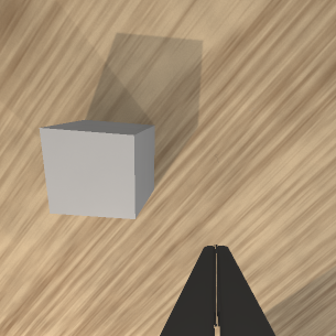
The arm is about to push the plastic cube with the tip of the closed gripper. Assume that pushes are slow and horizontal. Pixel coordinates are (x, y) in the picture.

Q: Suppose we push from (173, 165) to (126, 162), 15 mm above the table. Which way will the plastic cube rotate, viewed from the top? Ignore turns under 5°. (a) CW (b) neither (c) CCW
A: b
